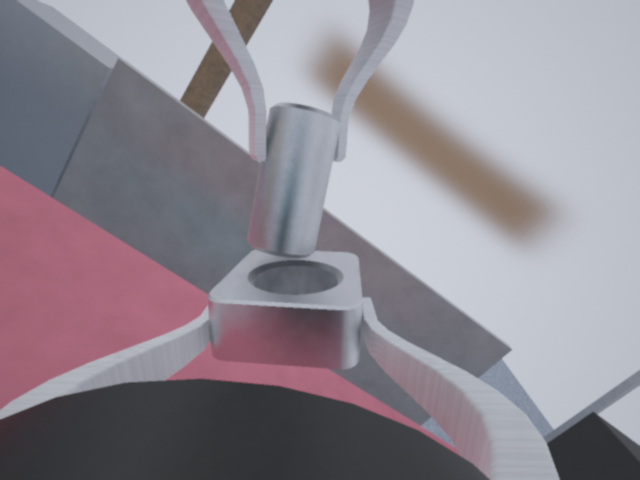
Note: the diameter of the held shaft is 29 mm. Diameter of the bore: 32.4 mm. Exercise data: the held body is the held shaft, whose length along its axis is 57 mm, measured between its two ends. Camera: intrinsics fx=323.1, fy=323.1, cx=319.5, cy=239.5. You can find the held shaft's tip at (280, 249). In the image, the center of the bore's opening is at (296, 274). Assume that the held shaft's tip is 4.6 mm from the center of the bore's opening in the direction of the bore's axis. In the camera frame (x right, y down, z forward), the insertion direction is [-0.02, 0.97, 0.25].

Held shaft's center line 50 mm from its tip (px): (302, 131)

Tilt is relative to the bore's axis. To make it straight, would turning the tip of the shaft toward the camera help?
No

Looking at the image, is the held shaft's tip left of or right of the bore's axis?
Left

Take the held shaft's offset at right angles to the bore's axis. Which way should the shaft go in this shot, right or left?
It should go right.
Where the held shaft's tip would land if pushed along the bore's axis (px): (280, 260)

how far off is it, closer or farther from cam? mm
farther, 18.1 mm

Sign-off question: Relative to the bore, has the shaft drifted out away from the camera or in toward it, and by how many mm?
Out away from the camera, 18.1 mm
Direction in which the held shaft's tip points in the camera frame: [-0.20, 0.97, 0.15]
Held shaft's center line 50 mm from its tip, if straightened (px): (278, 126)

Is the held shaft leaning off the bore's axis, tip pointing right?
No

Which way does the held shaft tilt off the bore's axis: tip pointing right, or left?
Left
